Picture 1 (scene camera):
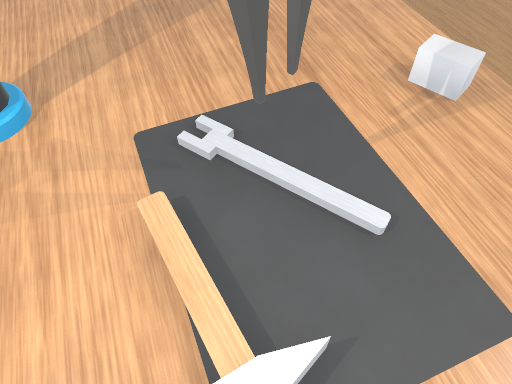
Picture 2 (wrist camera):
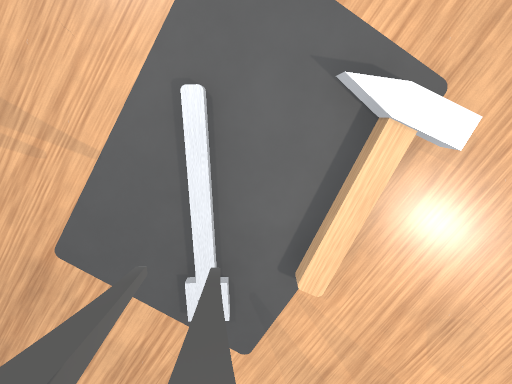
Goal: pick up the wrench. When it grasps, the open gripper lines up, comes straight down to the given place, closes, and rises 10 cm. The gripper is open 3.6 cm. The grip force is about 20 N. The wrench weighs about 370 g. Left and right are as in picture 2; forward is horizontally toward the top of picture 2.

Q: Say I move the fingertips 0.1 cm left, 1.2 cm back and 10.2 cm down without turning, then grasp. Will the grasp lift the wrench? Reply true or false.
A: true
